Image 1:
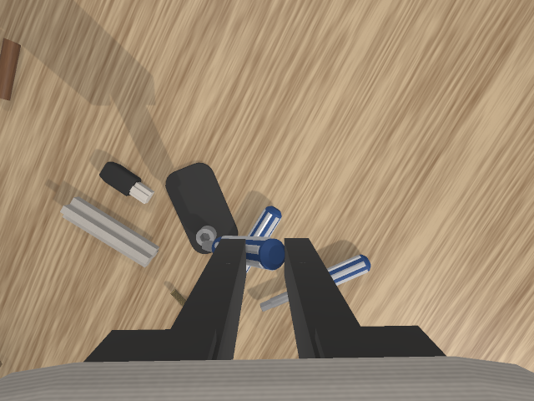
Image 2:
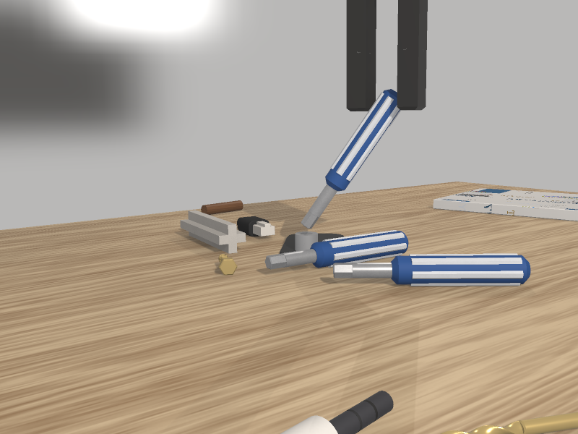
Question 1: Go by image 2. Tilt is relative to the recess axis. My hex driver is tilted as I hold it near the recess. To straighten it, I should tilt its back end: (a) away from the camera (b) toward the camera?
a
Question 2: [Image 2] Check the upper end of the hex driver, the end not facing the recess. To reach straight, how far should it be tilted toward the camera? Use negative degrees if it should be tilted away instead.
-2°
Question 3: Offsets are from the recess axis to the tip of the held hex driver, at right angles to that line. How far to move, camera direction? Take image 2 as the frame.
5 mm away from the camera.
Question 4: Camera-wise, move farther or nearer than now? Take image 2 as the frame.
Farther
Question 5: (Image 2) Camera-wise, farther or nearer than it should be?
Nearer
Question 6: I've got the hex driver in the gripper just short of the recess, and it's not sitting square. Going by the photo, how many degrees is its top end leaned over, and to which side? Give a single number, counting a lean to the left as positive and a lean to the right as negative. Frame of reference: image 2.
-35°
